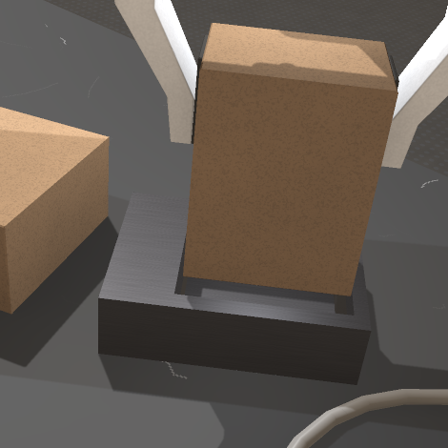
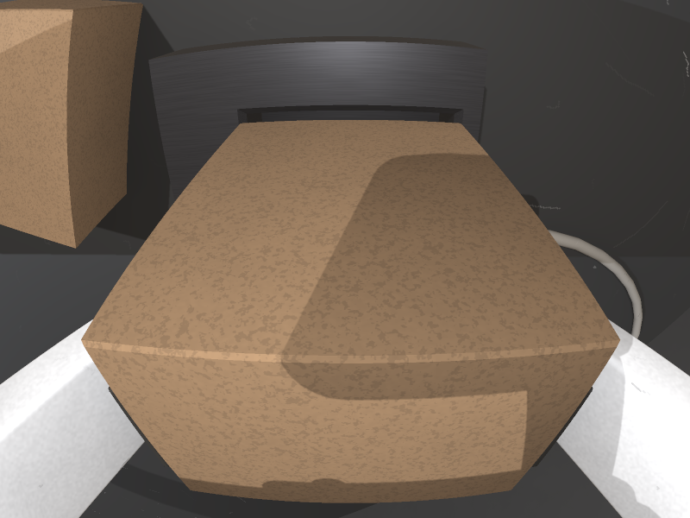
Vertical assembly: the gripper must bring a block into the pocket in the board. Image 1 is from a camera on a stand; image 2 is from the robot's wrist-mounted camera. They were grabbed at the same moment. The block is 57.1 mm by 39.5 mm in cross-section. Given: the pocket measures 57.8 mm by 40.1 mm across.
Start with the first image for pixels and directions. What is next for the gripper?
It's lined up and straight, so slide it straight in.
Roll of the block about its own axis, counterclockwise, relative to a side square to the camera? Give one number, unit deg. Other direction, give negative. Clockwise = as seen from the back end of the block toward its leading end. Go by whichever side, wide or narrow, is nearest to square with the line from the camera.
4
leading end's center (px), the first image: (268, 253)
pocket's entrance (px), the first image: (265, 266)
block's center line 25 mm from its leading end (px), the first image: (277, 194)
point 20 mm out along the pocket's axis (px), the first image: (272, 220)
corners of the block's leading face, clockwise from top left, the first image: (195, 214), (342, 232), (348, 296), (184, 276)
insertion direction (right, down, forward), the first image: [-0.09, 0.83, 0.56]
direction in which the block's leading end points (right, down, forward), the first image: [-0.09, 0.83, 0.56]
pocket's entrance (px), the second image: (350, 179)
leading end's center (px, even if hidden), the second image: (350, 188)
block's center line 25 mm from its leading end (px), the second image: (350, 237)
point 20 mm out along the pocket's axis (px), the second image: (350, 213)
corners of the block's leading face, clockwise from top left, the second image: (242, 124), (458, 124), (442, 246), (259, 246)
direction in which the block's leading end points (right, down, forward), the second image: [0.00, -0.58, 0.81]
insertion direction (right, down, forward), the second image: [0.00, -0.58, 0.81]
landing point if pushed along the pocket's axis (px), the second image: (350, 179)
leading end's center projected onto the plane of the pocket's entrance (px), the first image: (266, 266)
